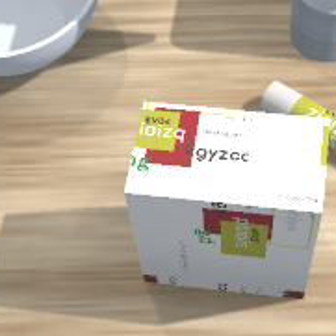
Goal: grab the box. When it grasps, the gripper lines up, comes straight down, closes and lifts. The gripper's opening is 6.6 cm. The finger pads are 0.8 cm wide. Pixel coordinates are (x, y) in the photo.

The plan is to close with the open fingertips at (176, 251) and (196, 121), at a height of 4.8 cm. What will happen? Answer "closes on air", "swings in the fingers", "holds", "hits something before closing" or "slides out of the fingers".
holds
